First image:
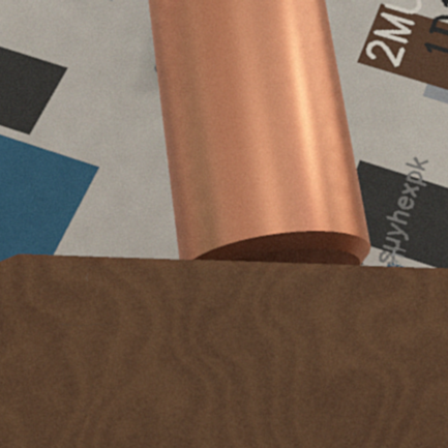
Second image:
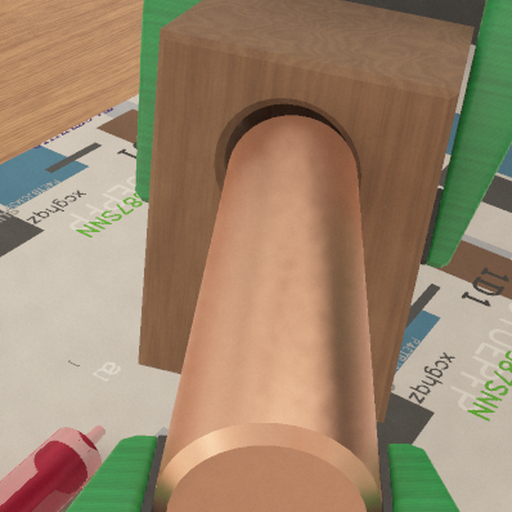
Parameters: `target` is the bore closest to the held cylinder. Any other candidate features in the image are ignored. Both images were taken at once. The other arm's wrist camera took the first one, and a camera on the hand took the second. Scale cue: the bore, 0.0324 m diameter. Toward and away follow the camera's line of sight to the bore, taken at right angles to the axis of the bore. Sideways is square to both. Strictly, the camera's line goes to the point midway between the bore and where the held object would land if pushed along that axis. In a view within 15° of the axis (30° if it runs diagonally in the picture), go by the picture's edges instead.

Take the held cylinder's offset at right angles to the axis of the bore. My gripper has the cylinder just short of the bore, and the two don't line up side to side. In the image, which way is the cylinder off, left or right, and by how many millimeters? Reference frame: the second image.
Right, 1.5 mm
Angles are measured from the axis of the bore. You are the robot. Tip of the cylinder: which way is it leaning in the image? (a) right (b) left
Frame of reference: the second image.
b
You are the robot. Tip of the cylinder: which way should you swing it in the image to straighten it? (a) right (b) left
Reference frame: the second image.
a
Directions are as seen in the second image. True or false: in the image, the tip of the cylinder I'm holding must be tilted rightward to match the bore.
True
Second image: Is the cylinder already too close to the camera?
Yes
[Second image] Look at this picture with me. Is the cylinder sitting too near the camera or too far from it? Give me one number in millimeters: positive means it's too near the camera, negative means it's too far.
+2.4 mm
